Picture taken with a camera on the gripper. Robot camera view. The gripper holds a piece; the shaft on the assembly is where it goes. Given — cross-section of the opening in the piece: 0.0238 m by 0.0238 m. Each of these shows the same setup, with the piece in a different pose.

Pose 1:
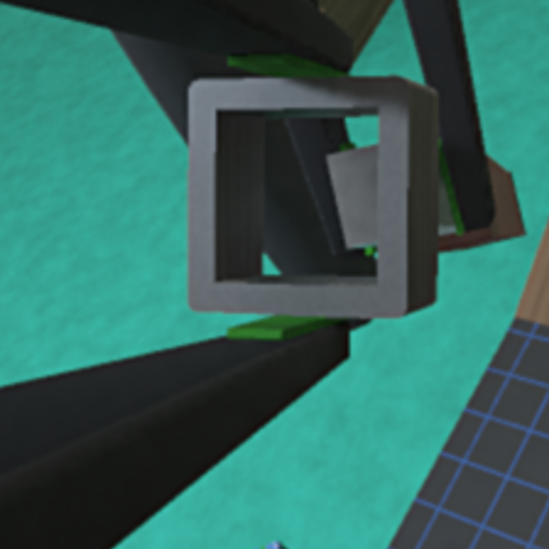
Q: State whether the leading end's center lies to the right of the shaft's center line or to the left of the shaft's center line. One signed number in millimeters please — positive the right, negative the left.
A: -5.3

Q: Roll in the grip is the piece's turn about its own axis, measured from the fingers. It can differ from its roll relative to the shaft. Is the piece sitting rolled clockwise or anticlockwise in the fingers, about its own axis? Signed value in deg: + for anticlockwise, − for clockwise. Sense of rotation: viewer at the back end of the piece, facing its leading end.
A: 0

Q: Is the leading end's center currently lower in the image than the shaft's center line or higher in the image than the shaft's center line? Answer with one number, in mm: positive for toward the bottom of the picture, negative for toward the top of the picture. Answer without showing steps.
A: 1.2

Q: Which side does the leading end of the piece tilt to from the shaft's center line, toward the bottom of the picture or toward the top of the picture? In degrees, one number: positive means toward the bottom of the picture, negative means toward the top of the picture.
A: -2

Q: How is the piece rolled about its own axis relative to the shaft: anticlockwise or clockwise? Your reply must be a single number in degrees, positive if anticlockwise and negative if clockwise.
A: -14
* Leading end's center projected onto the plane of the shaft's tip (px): [349, 198]

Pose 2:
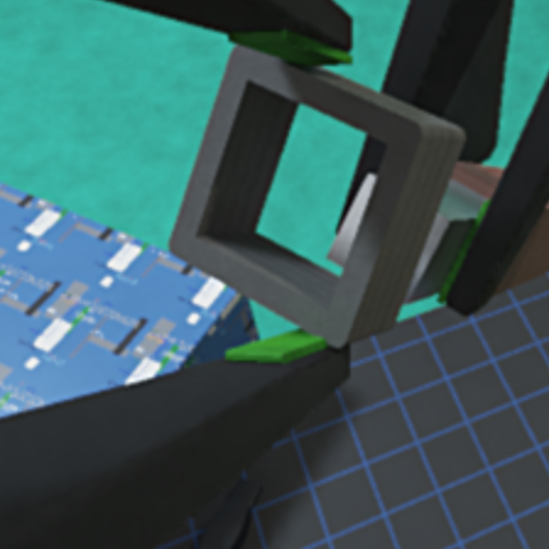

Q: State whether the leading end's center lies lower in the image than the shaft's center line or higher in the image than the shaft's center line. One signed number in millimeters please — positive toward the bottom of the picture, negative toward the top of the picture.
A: -7.6

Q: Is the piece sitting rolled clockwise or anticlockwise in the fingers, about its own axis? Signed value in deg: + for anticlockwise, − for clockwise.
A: -23

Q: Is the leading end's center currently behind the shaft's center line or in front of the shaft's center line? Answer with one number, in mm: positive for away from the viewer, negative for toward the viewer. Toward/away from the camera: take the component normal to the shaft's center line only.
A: 4.7

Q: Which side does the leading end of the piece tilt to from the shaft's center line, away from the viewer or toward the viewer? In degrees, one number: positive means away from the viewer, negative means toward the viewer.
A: -9

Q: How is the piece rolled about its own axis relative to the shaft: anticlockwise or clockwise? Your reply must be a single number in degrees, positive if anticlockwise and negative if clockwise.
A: 5
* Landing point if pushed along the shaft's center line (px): [356, 191]

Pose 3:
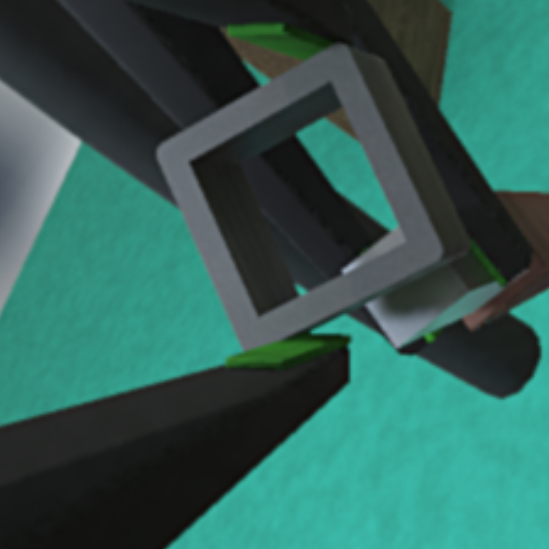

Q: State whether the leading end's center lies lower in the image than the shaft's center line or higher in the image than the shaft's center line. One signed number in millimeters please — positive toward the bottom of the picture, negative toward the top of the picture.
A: -13.7

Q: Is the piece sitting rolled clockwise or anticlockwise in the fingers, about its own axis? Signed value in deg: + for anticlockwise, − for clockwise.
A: 27

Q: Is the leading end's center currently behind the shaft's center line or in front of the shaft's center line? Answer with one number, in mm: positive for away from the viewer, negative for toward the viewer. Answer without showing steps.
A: 6.2

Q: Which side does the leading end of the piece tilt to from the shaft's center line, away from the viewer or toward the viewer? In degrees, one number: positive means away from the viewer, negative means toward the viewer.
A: 0

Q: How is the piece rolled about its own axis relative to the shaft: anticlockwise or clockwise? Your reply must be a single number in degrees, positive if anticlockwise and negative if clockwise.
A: -11
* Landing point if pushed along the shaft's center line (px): [358, 199]

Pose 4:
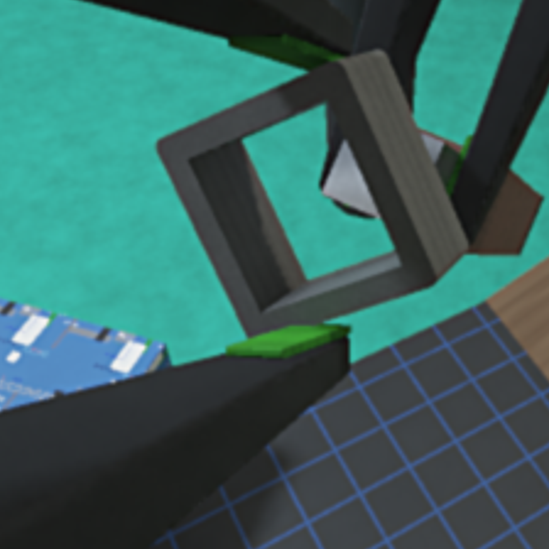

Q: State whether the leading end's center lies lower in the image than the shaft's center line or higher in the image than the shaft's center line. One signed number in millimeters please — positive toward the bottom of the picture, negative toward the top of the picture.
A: 4.8

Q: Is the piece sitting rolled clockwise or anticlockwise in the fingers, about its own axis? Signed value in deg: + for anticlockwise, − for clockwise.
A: 19

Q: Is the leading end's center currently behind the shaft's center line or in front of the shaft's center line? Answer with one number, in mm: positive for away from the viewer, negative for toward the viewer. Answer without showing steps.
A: 3.1

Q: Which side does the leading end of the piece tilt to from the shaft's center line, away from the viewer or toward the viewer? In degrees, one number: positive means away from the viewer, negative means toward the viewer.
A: -4
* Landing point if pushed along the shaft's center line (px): [354, 190]

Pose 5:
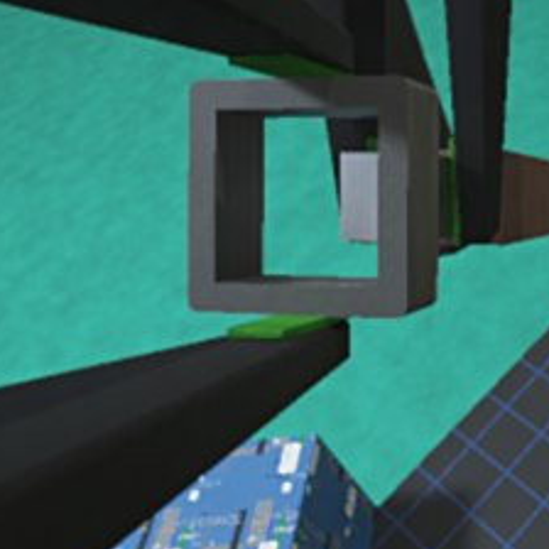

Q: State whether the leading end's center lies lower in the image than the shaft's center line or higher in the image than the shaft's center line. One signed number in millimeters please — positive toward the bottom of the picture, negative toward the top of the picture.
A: 0.0

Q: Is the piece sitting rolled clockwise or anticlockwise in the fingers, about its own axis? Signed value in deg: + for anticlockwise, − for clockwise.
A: 0

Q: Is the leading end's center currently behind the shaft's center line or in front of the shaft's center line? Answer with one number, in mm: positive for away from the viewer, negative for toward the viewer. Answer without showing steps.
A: 0.0

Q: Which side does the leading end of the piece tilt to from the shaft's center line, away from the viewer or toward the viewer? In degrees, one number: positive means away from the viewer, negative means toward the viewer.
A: 0

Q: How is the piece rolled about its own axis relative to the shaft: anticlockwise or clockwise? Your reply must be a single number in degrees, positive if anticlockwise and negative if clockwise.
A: 0
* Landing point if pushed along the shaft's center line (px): [382, 197]

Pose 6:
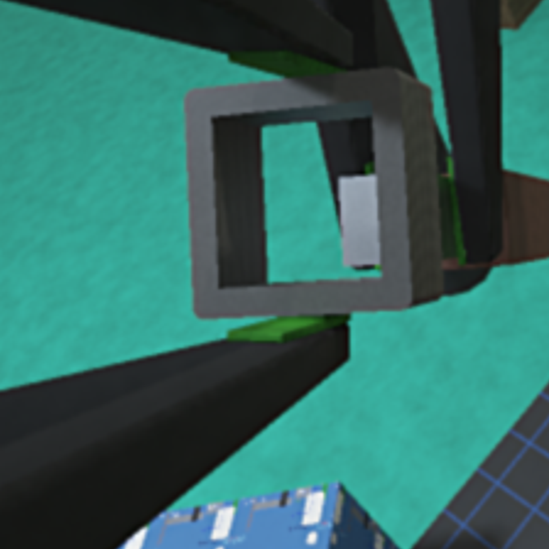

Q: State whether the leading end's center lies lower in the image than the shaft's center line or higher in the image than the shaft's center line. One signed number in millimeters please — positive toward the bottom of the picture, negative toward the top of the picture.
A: -2.9

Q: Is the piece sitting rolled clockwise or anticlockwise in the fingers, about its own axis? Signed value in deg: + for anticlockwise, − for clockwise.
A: 4

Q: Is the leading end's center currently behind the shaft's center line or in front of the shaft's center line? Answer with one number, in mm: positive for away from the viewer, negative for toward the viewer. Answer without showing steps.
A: 0.3

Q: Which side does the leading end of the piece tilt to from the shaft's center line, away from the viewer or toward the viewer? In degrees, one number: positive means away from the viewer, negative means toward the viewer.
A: 0

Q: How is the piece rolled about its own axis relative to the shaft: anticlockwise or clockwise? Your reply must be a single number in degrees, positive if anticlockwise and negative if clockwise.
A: 0
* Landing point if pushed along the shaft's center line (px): [381, 201]
